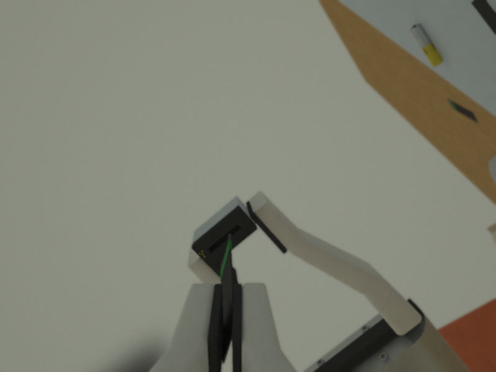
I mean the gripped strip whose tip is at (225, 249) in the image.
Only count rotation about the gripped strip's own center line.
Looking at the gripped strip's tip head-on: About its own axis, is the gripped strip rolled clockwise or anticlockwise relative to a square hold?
Anticlockwise

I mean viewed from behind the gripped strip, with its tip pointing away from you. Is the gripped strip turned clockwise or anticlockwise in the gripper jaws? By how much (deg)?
14° clockwise
